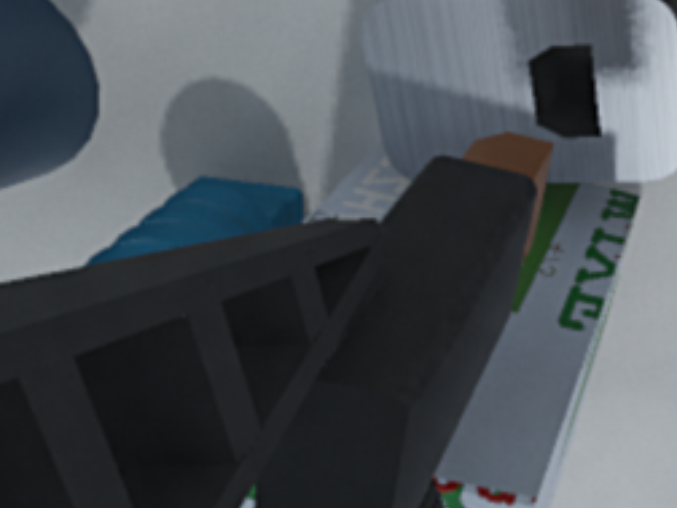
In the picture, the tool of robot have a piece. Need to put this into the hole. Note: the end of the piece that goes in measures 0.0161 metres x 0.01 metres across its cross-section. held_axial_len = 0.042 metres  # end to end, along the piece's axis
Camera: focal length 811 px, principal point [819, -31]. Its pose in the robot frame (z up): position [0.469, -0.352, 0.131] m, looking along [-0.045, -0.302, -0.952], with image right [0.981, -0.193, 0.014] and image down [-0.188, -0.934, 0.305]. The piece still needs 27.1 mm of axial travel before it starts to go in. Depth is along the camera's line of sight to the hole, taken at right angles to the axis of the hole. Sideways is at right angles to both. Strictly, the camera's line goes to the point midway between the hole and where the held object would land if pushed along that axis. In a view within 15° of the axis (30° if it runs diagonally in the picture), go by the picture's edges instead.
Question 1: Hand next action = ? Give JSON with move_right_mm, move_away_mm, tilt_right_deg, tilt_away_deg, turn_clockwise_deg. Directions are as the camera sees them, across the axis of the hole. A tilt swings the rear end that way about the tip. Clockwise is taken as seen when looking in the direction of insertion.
{"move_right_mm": 0.0, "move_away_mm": 0.0, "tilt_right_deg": 0, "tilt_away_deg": -1, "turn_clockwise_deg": -18}
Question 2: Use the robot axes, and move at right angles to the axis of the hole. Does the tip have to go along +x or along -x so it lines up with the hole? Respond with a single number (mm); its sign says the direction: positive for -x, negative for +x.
0.0
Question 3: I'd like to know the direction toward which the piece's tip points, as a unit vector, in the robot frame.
[0.00, 0.02, -1.00]
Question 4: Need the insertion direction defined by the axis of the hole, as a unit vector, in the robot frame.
[0.00, 0.00, -1.00]
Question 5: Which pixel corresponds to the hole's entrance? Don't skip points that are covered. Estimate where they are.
[564, 92]
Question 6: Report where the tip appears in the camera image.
[506, 183]
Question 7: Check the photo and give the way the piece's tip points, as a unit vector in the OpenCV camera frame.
[-0.01, -0.32, 0.95]
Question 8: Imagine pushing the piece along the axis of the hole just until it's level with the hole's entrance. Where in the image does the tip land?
[564, 92]
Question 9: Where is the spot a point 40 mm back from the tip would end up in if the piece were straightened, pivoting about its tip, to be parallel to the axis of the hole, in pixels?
[342, 442]
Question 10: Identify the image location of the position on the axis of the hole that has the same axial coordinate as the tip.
[506, 183]
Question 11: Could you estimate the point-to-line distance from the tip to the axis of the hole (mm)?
0.0 mm
